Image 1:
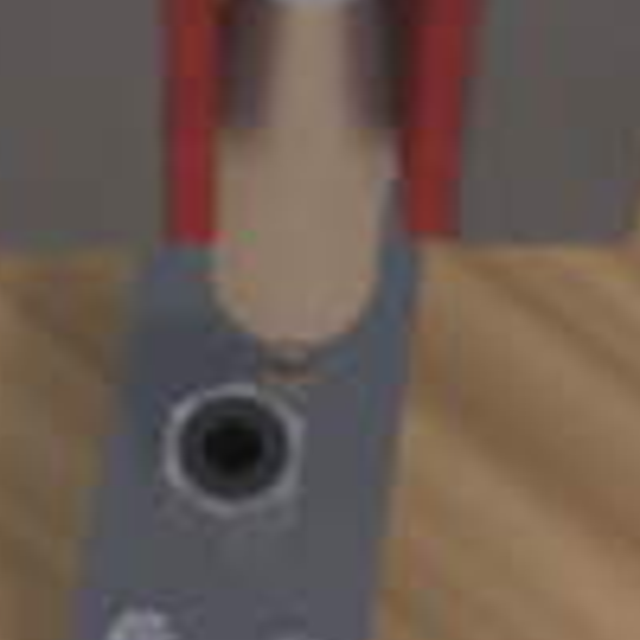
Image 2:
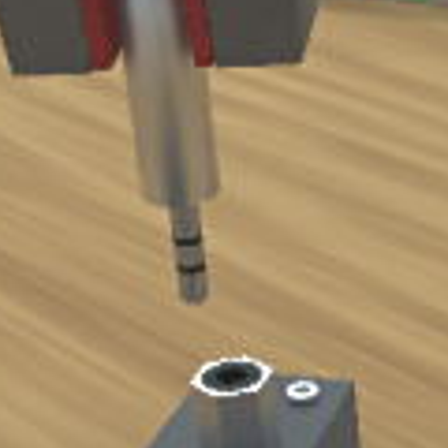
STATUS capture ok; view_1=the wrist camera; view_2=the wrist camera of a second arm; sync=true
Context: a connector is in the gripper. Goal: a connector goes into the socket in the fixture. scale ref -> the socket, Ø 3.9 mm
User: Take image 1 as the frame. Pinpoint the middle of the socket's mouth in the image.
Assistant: (233, 448)

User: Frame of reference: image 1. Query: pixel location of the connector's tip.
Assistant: (286, 377)

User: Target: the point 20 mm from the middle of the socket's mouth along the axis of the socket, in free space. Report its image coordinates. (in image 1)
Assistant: (236, 308)

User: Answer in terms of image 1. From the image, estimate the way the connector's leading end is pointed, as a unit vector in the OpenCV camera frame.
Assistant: [-0.01, 0.39, 0.92]

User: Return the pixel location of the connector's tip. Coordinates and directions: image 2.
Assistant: (195, 299)

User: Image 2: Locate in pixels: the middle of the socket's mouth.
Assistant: (231, 376)

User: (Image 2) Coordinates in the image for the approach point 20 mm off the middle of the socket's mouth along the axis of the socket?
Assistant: (212, 224)

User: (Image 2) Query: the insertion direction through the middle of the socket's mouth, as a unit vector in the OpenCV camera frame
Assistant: [0.12, 0.90, 0.41]

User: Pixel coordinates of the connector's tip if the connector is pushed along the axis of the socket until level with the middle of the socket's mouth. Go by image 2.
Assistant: (205, 376)

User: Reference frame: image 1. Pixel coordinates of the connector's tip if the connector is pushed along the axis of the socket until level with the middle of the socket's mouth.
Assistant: (282, 445)

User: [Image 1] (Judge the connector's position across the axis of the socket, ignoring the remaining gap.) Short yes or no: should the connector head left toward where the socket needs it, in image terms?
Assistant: Yes

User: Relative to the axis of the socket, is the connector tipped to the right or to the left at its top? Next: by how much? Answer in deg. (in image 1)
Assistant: 0°

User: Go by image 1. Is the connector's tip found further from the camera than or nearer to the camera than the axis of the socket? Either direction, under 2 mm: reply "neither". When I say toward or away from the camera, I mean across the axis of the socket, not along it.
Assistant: neither

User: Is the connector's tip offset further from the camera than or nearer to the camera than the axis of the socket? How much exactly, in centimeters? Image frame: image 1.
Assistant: 0.0 cm
